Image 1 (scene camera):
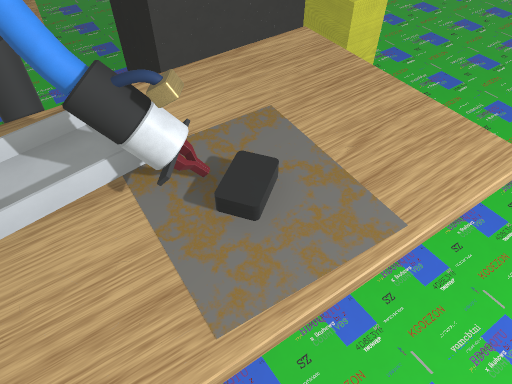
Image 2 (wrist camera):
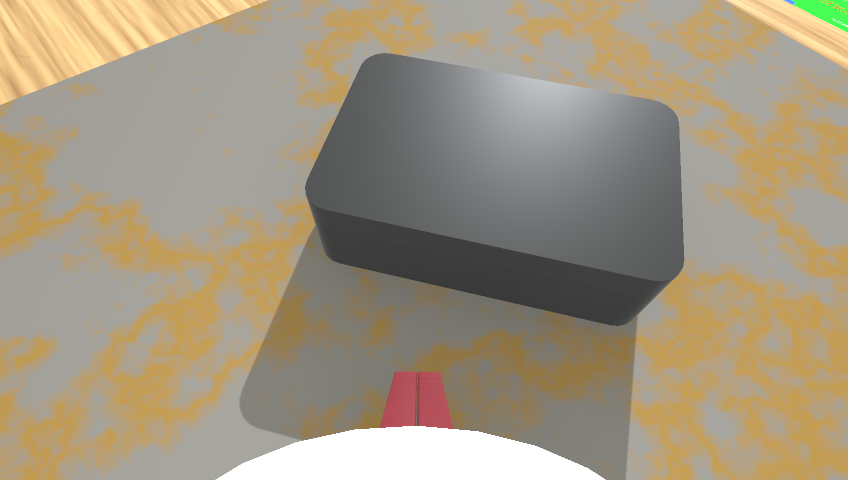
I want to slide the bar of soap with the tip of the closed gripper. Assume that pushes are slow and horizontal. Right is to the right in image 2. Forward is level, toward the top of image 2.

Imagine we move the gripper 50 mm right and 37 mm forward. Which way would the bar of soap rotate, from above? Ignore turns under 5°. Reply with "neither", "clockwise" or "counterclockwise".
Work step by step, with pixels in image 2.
The push goes from [417, 395] to [602, 256].
In image 2, it goes mostly right.
The center of mass is at [494, 181]. Projected to the push's height, it's at [492, 193].
The push's line passes below the center of mass.
Pushing right, below the center of mass, turns it counterclockwise.
Answer: counterclockwise

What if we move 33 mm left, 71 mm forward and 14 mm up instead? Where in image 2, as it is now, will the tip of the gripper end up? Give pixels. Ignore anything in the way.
[300, 124]
